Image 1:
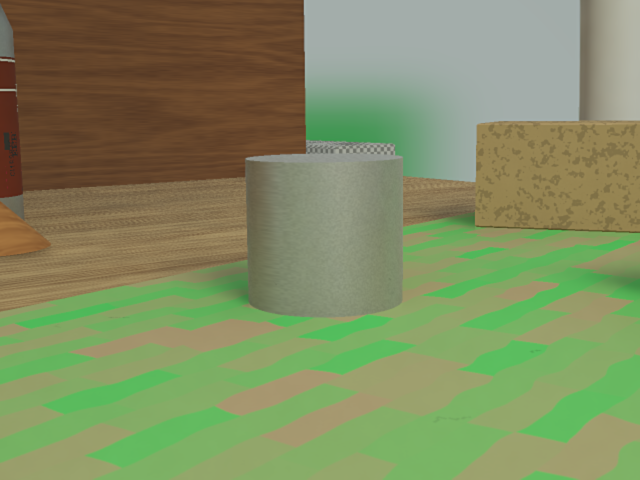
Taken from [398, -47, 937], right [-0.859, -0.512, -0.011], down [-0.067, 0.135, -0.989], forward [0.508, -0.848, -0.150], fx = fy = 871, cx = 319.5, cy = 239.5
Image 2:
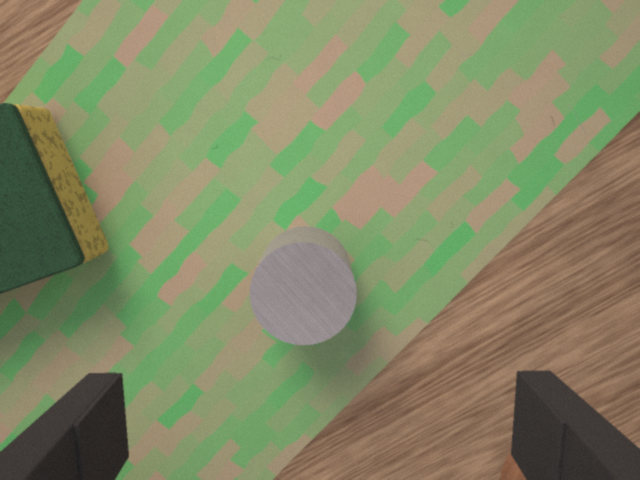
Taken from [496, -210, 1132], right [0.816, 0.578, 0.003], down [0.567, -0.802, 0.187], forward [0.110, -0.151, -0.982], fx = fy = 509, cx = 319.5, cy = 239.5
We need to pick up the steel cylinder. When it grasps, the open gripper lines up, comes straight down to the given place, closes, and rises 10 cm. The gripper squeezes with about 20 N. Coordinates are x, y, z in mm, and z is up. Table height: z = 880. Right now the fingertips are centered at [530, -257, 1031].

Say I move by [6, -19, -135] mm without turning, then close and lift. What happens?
It's held firmly, and lifts cleanly.

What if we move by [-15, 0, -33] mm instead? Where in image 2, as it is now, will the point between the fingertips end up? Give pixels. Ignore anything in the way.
[274, 323]

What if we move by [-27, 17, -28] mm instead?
[272, 253]

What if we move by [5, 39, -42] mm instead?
[412, 243]

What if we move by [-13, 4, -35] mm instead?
[289, 312]
